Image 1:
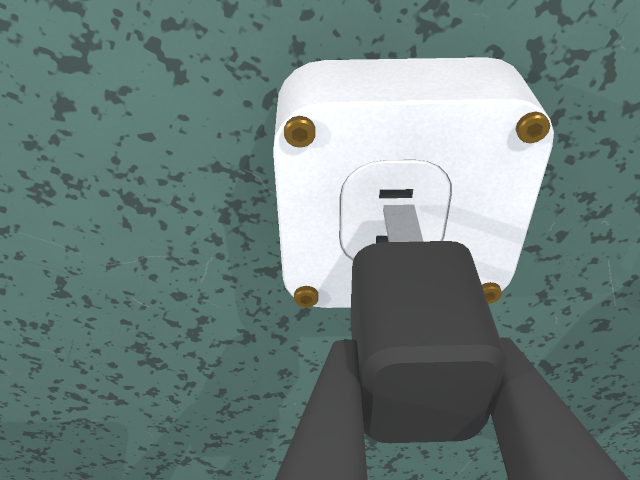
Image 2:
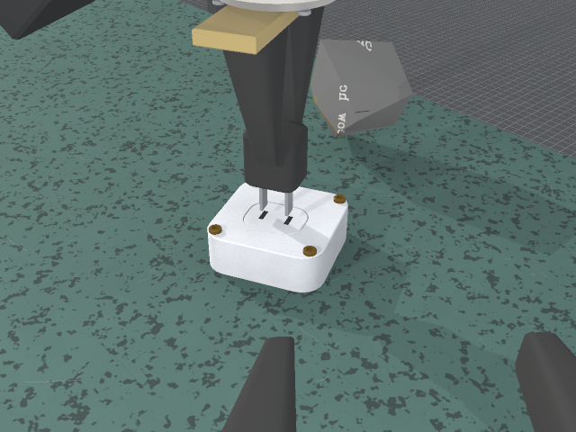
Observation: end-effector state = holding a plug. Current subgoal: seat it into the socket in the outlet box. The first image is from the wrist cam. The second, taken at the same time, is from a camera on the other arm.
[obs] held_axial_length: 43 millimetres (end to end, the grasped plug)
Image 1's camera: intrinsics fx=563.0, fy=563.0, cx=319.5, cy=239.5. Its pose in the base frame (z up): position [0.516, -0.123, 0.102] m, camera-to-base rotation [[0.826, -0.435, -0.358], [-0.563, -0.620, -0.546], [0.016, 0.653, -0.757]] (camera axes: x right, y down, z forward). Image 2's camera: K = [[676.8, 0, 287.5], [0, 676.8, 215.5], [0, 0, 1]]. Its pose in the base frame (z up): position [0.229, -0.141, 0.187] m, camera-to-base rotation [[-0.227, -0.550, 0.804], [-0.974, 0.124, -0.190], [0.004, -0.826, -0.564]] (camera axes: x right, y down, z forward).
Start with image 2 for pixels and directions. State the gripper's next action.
It's lined up and straight, so guide it straight in.

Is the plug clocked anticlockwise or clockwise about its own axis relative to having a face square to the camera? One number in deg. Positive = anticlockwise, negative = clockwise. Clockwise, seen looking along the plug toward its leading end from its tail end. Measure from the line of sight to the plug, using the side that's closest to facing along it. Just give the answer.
-22
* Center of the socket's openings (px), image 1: (393, 217)
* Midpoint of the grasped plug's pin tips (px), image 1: (395, 230)
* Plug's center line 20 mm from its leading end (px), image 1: (409, 298)
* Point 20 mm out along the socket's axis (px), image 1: (405, 282)
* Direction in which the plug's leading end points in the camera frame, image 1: [-0.02, -0.65, 0.76]
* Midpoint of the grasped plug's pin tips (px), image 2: (276, 210)
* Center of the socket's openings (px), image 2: (275, 217)
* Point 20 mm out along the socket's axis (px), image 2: (275, 181)
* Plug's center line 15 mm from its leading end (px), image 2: (275, 182)
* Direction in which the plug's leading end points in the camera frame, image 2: [0.00, 0.83, 0.56]
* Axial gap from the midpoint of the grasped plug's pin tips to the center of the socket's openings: 4.2 mm
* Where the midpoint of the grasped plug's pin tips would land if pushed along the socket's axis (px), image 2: (276, 217)
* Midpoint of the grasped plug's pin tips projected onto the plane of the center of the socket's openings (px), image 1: (393, 218)
